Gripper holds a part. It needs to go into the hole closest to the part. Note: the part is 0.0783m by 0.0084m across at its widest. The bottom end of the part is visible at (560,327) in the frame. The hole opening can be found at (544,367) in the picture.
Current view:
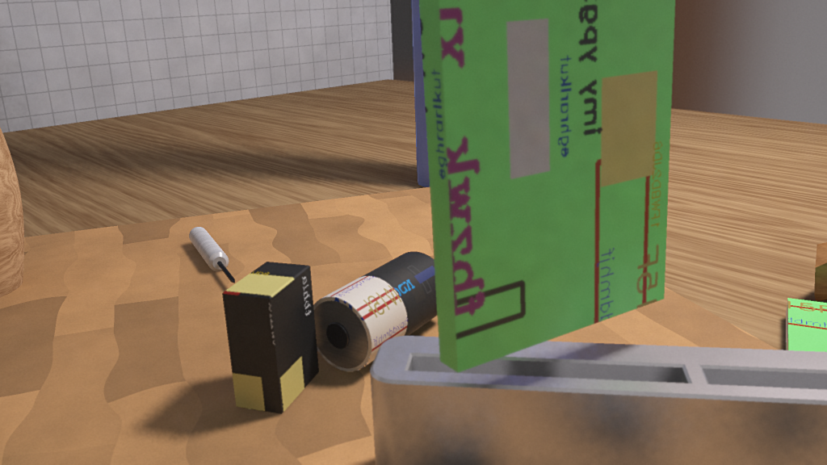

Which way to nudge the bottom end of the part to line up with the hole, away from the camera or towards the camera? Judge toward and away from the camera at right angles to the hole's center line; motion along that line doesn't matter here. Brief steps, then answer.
Bottom at (560,327), hole at (544,367)
Gap along the axis ≈ 11.8 mm
Pushed straight in, it lands at (559,363)
Its miss has a component of 4.3 px away from the camera
Scale that way ≈ 1.65 px/mm
Offset = 4.3 / 1.65 = 2.6 mm
So: towards
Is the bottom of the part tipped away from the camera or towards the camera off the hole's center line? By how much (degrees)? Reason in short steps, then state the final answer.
If it were straight, the part would be seen about 64° from end-on
It's seen about 66° from end-on
Its tail end leans 66 - 64 = 2° away from the camera, so its bottom points towards the camera
So: towards, 2°
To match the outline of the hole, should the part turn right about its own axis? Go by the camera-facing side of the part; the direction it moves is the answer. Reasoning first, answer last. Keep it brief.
Across its bottom, its midline runs from (448,366) to (653,295)
Matched to the hole, that would run from (426,327) to (701,328)
So it's rolled about 40° right
So: no
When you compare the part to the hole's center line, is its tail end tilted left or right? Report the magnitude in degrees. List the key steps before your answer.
Bottom at (560,327)
50 mm back along its center line: (559,158)
If it were straight, that would be at (565,159)
The difference has a component of 6.7 px left
At about 3.78 px/mm, that's 6.7 / 3.78 = 1.8 mm
Its tail end leans asin(1.8 / 50) = 2° that way, so its bottom points right
So: left, 2°
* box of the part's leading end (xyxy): [440, 291, 664, 372]
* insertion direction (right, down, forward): [0.03, 0.95, 0.32]
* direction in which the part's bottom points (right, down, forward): [0.06, 0.96, 0.29]
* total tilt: 3°
